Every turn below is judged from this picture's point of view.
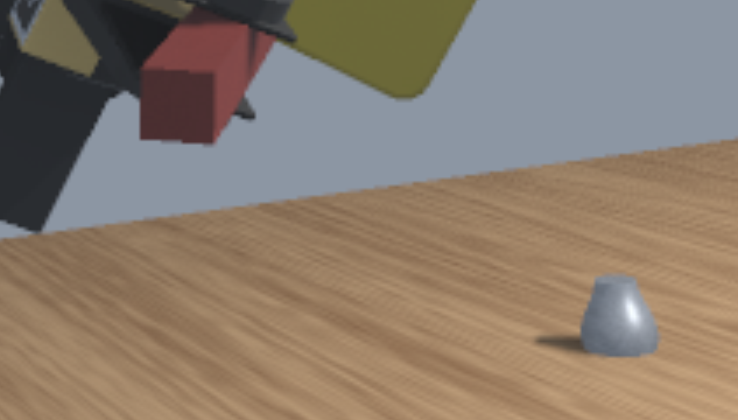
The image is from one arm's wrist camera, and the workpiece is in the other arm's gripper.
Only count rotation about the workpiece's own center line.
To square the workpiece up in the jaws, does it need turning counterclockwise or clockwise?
Clockwise
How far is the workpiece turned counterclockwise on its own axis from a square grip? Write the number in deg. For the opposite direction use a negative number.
25
